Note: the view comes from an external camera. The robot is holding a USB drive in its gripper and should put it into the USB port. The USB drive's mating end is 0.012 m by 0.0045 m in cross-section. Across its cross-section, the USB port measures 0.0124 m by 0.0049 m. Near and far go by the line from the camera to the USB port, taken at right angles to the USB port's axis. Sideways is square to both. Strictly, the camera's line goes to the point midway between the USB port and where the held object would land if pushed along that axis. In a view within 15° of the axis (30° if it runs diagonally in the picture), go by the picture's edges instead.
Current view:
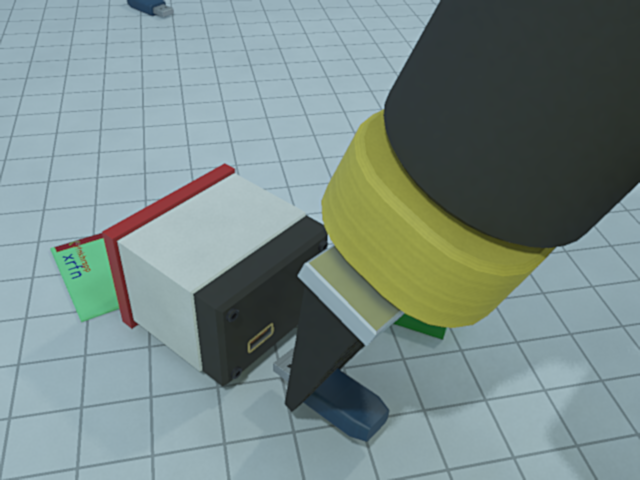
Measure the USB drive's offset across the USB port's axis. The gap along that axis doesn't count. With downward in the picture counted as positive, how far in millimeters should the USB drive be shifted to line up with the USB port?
-1.6 mm
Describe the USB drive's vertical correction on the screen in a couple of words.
Move it up
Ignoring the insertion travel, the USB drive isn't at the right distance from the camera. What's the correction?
Bring it closer to the camera.
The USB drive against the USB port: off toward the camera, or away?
away
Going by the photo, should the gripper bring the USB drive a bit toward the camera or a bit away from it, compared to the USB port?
A bit toward the camera, 2.6 mm.
